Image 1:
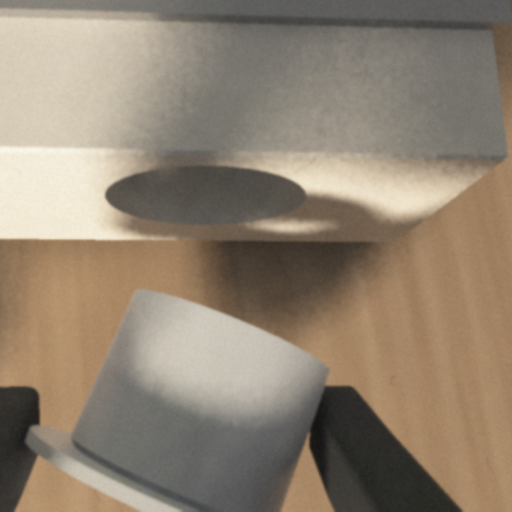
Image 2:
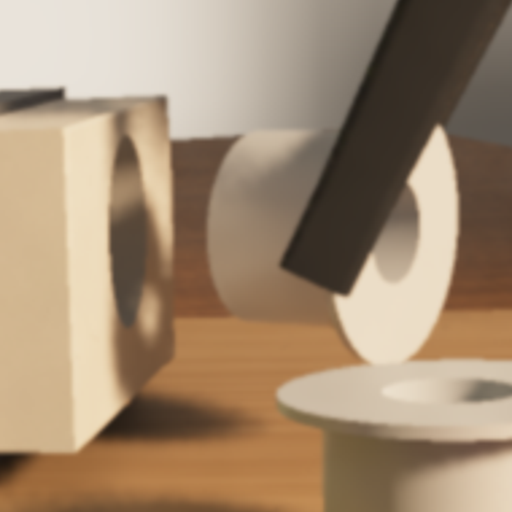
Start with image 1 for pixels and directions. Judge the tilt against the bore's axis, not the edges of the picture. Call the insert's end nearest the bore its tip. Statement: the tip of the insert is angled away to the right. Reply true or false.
true
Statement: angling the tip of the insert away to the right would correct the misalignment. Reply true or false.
false
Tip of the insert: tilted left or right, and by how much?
Right by 22°
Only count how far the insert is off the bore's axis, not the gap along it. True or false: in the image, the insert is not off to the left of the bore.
True
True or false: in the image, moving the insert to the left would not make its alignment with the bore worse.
True
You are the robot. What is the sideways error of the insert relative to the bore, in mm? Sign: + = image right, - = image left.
+4.4 mm
